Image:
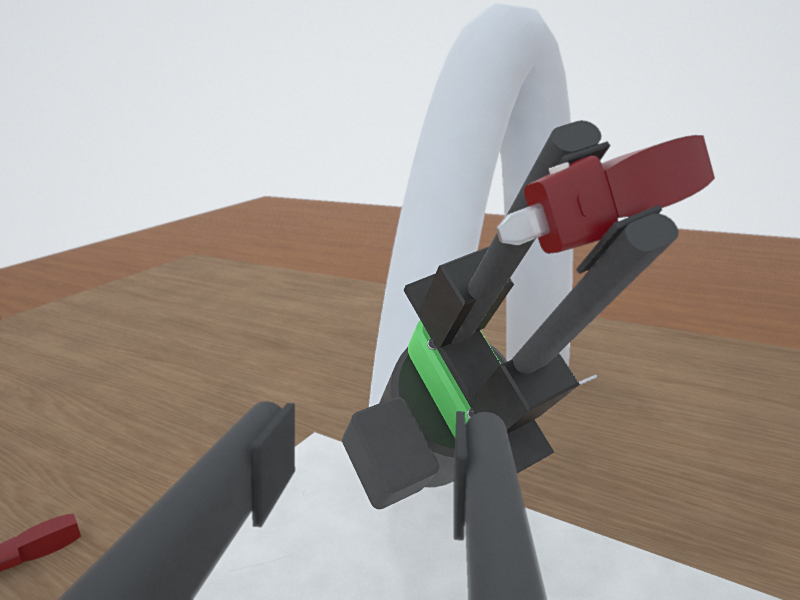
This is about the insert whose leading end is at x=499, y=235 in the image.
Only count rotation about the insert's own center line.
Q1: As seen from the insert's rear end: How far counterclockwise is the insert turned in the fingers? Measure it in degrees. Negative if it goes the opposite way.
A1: 29
